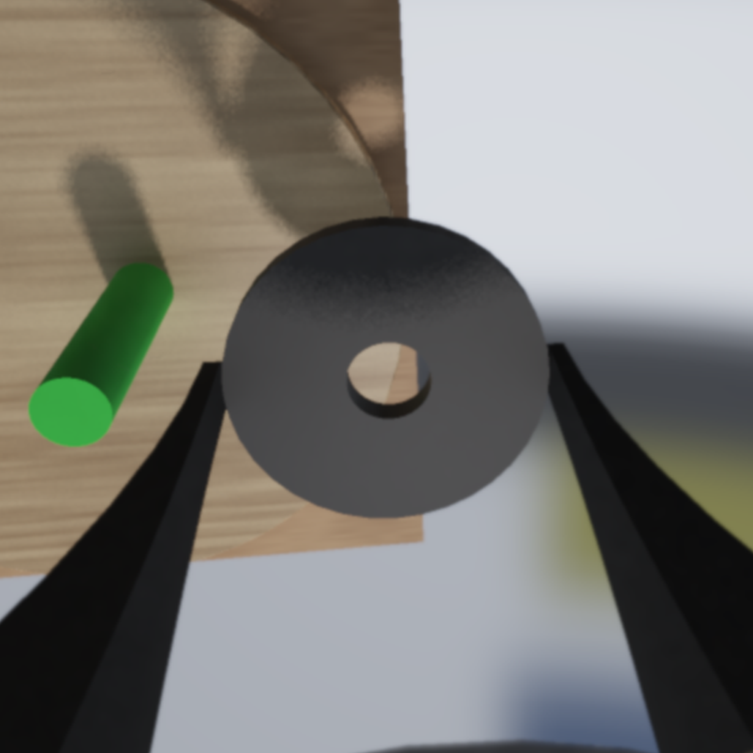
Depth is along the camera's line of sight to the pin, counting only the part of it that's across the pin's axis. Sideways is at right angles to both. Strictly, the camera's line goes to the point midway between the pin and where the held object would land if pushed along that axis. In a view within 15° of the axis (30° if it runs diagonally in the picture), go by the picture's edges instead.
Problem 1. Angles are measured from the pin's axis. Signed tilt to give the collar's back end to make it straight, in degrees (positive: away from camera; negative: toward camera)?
+2°

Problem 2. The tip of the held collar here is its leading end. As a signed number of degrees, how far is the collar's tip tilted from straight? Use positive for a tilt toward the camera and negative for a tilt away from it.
-2°

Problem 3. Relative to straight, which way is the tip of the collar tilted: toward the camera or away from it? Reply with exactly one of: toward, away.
away

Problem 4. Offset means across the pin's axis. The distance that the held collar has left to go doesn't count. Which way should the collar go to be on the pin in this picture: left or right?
left

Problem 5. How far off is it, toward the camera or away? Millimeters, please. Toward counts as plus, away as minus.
+20.0 mm

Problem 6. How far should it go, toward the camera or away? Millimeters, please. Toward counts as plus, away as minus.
-20.0 mm

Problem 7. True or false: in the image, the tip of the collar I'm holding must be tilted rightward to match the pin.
False

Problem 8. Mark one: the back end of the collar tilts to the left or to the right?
left
